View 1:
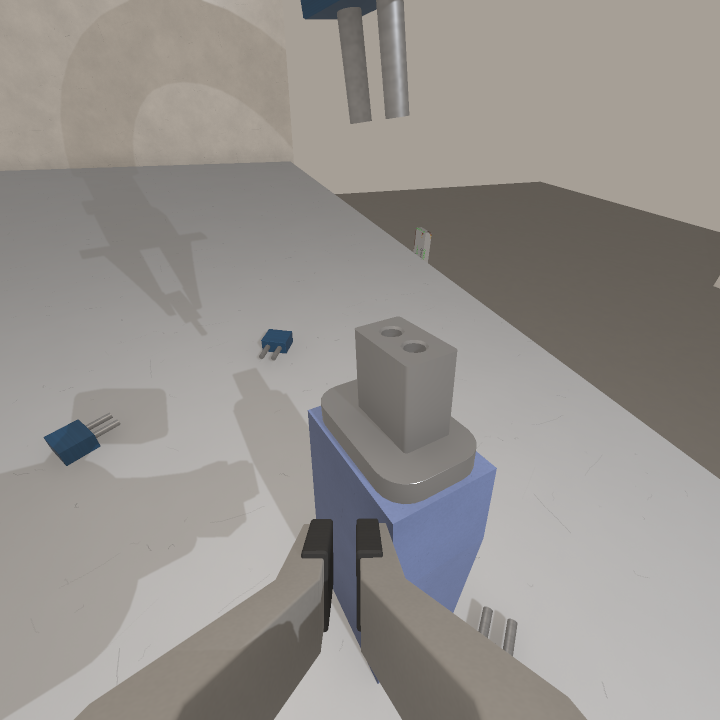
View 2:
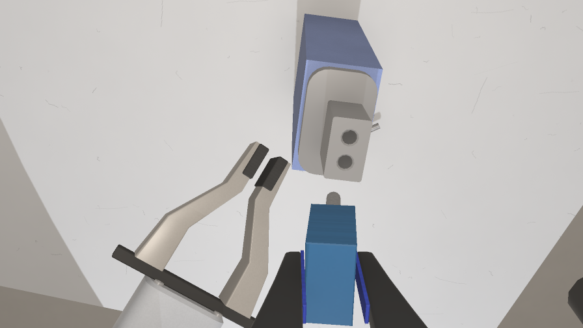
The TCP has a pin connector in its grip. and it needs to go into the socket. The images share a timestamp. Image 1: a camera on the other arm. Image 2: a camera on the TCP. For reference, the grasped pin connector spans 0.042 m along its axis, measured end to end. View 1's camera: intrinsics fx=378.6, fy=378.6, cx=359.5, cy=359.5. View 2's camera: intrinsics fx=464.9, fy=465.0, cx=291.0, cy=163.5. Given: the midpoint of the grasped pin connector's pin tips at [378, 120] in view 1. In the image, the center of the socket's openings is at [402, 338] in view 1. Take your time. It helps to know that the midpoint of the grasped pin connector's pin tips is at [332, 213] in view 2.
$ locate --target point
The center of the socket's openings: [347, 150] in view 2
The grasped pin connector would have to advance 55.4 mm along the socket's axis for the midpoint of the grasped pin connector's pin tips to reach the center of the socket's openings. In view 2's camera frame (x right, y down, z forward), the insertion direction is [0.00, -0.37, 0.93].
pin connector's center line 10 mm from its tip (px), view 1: [372, 59]
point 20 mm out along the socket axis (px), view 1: [403, 273]
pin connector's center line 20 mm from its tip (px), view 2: [331, 243]
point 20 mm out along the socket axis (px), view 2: [352, 166]
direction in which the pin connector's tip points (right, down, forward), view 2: [0.10, -0.35, 0.93]
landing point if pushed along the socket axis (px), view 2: [322, 157]
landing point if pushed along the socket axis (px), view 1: [381, 353]
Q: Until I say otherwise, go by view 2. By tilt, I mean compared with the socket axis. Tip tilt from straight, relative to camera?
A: 2° away from the camera.
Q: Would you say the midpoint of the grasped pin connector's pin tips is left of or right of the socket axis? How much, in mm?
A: left, 11.5 mm
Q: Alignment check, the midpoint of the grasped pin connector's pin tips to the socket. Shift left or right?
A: right
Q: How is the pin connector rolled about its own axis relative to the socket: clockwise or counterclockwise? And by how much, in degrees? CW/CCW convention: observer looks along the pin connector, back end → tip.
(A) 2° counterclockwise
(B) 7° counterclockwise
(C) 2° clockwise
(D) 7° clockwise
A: B
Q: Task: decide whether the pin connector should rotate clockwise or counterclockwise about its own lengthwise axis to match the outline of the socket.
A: clockwise
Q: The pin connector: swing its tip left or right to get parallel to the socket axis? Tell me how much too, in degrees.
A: left, 6°
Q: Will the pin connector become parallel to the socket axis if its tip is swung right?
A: no
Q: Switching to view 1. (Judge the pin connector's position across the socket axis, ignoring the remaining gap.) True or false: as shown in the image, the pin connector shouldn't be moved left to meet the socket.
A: True
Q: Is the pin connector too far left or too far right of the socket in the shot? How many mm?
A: Left, 6.2 mm
